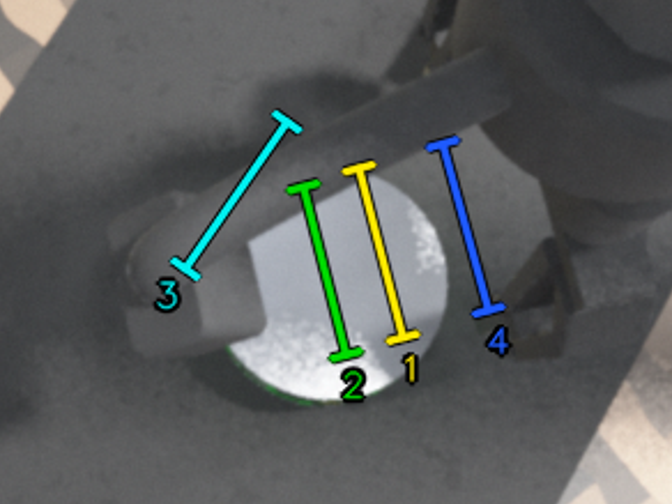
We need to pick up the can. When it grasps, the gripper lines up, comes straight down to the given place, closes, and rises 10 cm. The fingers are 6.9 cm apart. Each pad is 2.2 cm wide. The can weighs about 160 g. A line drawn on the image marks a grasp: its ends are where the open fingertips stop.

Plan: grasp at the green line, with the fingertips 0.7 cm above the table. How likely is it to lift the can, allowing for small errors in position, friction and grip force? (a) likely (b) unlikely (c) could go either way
b
